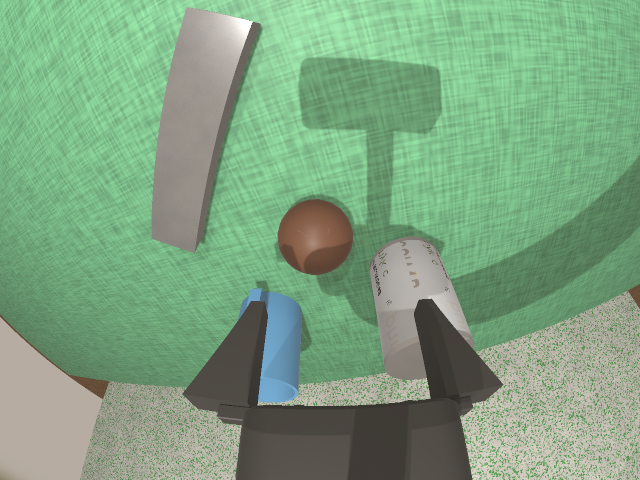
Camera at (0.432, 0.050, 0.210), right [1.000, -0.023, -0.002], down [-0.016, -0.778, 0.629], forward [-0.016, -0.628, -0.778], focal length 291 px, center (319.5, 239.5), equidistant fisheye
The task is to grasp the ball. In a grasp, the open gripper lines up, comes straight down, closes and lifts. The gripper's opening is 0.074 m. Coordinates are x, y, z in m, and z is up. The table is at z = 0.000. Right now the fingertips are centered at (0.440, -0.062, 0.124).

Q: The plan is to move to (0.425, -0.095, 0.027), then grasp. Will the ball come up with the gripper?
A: Yes

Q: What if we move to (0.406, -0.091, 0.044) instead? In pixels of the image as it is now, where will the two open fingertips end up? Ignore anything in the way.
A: (242, 248) and (339, 248)

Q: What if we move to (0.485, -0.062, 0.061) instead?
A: (350, 229) and (455, 229)

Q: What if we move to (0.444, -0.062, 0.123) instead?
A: (273, 307) and (422, 305)

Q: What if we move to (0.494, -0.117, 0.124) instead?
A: (365, 359) and (470, 350)
